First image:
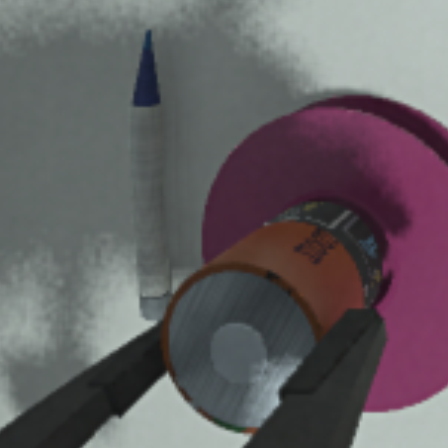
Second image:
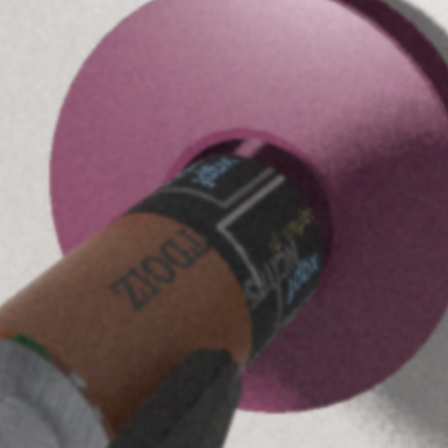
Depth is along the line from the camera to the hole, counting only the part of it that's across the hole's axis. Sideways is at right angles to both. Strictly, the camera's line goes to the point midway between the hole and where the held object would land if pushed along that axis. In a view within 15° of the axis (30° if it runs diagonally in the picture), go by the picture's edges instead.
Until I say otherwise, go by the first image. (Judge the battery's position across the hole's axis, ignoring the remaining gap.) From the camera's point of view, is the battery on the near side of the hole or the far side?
The far side.
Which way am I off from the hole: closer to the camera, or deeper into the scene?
Deeper into the scene.
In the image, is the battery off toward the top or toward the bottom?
Top
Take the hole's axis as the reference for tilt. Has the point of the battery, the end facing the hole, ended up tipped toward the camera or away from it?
Away from it
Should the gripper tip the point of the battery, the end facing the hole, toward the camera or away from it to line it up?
Toward the camera
